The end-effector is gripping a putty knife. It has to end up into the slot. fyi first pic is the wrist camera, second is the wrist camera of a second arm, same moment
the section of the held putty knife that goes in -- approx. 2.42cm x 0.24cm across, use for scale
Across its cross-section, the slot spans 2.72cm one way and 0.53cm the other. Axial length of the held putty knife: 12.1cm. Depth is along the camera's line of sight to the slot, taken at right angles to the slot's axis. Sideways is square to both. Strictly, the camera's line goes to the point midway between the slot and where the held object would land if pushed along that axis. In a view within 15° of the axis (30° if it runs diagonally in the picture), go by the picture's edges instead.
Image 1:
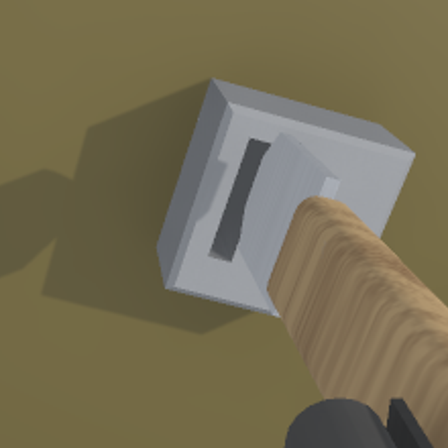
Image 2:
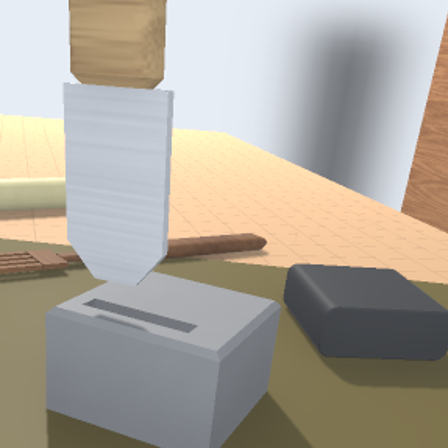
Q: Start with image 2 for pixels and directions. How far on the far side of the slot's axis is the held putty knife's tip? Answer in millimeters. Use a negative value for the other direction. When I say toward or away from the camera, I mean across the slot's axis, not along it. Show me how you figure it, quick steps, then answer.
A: Image 2: tip at (115, 281), slot at (139, 314)
Image 1: tip at (256, 182), slot at (240, 201)
Let g be the gap along the axis, d the offset away from image 2's camera, and s the offset to the right in image 2
s ≈ -5.7 mm
In image 2 it looks 7.1 mm out along the axis: 0.93 g + 0.37 d + 0.01 s = 7.1
In image 1 it looks 4.6 mm across the axis (right is positive): 0.97 d - 0.25 s = 4.6
Solving: g = 6.4 mm, d = 3.3 mm
Answer: +3.3
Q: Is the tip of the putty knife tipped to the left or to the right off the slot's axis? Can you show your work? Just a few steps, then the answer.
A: Tip at (115, 281)
50 mm back along its center line: (117, 32)
If it were straight, that would be at (126, 33)
The difference has a component of 9.7 px to the left
At about 5.28 px/mm, that's 9.7 / 5.28 = 1.8 mm
Its back end leans asin(1.8 / 50) = 2° that way, so its tip points to the right
Answer: right
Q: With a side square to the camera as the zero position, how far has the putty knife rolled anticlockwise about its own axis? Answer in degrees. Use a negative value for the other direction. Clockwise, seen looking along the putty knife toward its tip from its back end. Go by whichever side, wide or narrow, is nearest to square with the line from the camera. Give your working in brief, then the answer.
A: Across its tip, its midline runs from (96, 277) to (136, 285)
Square to the camera, that would run from (92, 281) to (139, 282)
So it's rolled about 31° clockwise
Answer: -31
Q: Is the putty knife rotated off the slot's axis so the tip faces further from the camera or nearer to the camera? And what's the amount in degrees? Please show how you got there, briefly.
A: If it were straight, the putty knife would be seen about 71° from end-on
It's seen about 73° from end-on
Its back end leans 73 - 71 = 2° further from the camera, so its tip points nearer to the camera
Answer: 2 deg nearer
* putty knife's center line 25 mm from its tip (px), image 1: (284, 220)
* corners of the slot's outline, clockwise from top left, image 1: (249, 137), (274, 144), (231, 262), (207, 256)
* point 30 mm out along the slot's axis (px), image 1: (267, 256)
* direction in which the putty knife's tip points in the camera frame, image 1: [-0.01, -0.35, 0.94]
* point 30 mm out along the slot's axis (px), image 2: (147, 179)
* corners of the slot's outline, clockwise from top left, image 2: (82, 304), (94, 298), (198, 325), (188, 333)
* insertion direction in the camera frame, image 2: [-0.10, 0.89, 0.44]
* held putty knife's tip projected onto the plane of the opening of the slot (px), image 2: (114, 308)
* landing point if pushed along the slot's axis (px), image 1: (251, 172)
